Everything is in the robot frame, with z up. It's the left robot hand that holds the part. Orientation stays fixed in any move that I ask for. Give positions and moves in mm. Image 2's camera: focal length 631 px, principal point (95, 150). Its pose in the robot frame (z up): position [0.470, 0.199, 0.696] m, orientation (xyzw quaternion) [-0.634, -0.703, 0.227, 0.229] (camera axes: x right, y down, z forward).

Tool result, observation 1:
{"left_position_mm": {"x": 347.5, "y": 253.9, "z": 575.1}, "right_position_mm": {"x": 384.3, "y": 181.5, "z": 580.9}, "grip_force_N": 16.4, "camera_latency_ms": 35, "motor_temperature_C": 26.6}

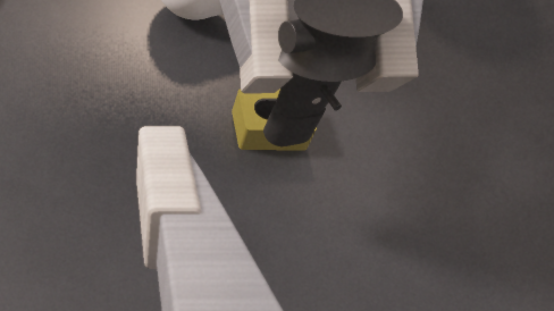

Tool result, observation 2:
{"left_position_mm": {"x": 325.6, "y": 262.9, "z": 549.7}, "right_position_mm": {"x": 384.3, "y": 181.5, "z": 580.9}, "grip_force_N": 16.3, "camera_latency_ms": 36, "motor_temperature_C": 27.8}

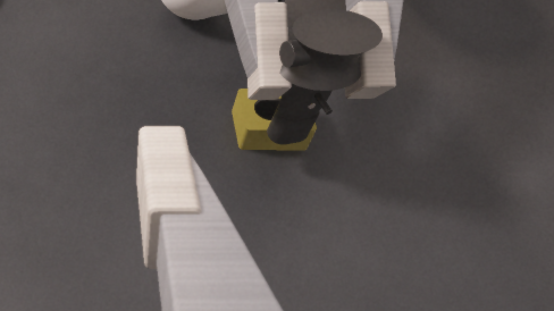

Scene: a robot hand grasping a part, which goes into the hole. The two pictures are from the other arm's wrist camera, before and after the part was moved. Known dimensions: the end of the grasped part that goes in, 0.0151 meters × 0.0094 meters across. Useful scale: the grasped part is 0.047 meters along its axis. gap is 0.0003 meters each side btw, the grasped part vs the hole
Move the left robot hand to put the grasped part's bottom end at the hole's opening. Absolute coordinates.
{"x": 312.5, "y": 261.0, "z": 547.8}
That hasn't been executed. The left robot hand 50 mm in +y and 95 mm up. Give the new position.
{"x": 325.6, "y": 312.9, "z": 644.7}
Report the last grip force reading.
16.3 N
